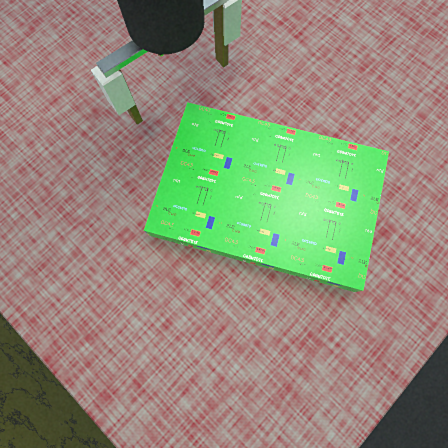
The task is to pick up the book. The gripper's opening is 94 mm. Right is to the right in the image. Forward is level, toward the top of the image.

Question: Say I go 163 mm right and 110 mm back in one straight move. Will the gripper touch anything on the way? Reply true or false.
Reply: false
